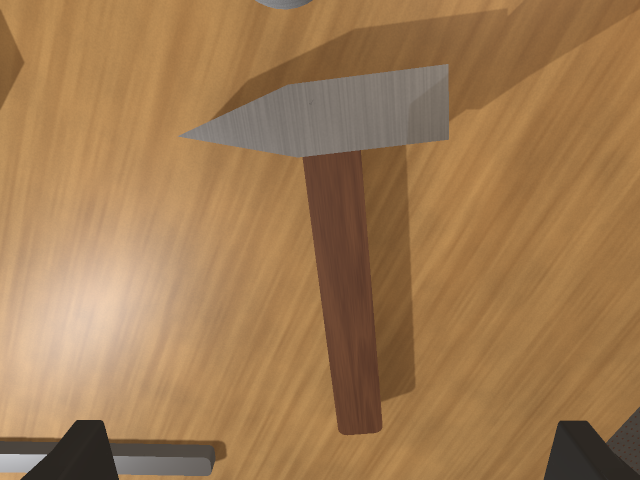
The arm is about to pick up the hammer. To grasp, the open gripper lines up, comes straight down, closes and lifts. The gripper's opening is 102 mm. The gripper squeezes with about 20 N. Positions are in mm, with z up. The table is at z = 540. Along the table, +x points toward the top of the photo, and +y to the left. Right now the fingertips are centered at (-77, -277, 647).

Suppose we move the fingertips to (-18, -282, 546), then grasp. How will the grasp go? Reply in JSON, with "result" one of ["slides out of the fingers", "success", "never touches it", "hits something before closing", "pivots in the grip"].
{"result": "hits something before closing"}

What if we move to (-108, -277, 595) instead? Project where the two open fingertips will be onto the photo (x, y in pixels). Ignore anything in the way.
(197, 395) and (458, 395)
